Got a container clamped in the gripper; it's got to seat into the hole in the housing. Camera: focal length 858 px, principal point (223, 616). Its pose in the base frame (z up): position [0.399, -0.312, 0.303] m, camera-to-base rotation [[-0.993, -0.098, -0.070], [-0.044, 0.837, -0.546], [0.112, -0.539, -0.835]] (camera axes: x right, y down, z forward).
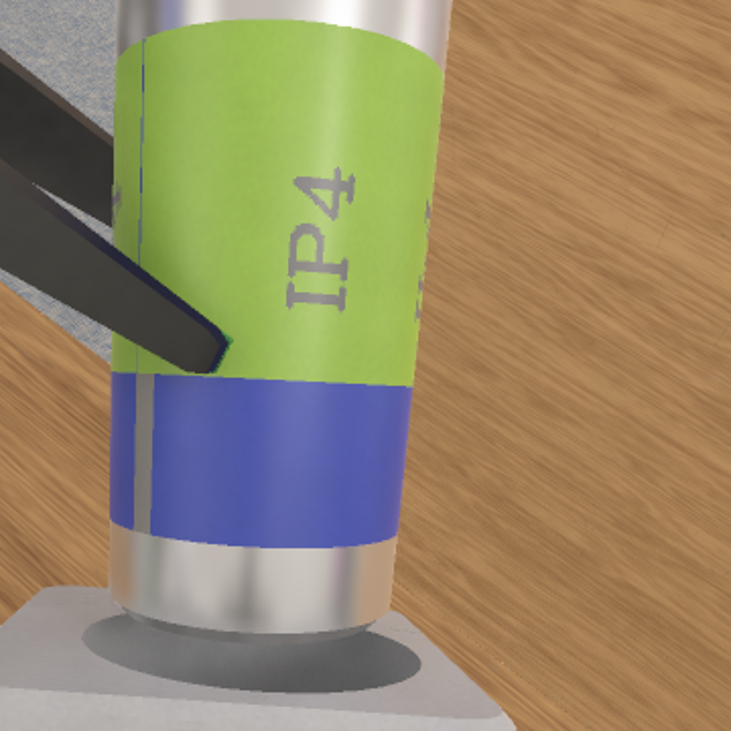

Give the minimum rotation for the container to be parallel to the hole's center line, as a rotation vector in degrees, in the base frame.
[4, -1, -1]
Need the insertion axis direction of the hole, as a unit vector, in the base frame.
[-0.04, 0.71, -0.71]
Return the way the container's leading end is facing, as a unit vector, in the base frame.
[-0.07, 0.66, -0.75]
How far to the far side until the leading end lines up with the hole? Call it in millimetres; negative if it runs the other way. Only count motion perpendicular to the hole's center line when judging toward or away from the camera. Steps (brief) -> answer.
Leading end at (248, 606), hole at (251, 643)
Gap along the axis ≈ 3.9 mm
Pushed straight in, it lands at (246, 632)
Its miss has a component of 9.7 px to the far side
Scale that way ≈ 1.59 px/mm
Offset = 9.7 / 1.59 = 6.1 mm
Answer: -6.1
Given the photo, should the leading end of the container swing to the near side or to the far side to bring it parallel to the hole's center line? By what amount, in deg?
near side, 4°
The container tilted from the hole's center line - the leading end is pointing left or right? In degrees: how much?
right, 1°
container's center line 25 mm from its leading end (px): (258, 430)
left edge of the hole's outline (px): (85, 629)
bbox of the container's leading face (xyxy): [123, 578, 373, 644]
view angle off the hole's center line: 77°
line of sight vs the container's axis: 75°
